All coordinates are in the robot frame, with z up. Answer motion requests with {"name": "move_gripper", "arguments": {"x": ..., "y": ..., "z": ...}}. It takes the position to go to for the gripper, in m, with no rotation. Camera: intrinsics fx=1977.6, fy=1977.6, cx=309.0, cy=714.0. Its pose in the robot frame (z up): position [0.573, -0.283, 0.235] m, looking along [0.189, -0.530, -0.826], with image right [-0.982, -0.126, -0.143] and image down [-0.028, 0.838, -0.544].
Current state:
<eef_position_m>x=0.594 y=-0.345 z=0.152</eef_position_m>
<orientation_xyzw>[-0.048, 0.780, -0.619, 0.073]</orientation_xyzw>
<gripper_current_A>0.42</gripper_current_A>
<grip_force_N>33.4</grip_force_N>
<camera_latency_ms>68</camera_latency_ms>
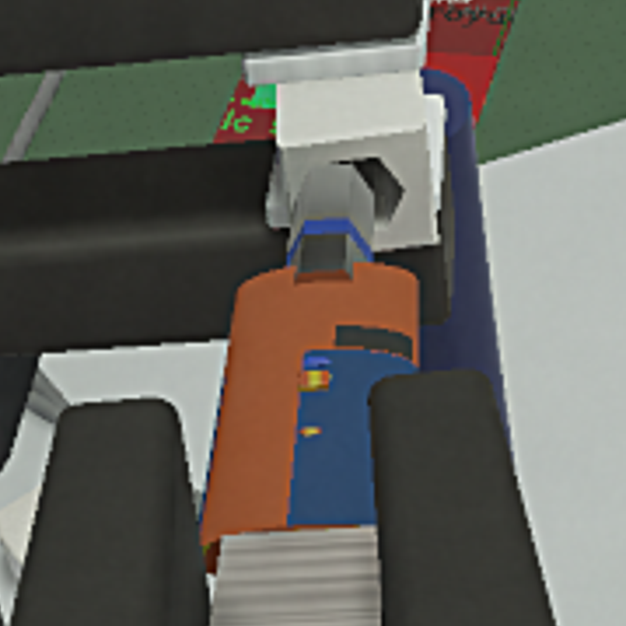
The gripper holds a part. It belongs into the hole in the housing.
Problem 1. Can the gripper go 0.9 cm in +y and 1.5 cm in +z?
{"name": "move_gripper", "arguments": {"x": 0.594, "y": -0.336, "z": 0.167}}
